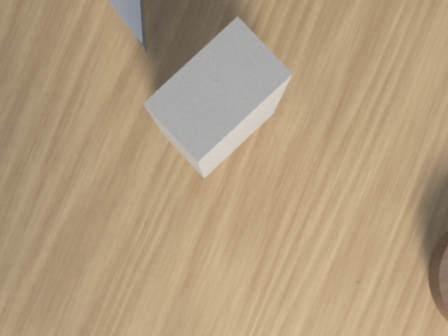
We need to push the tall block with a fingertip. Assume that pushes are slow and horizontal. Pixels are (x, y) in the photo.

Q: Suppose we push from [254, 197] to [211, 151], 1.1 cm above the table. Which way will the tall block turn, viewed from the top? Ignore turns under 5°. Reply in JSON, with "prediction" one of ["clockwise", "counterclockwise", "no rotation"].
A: {"prediction": "clockwise"}
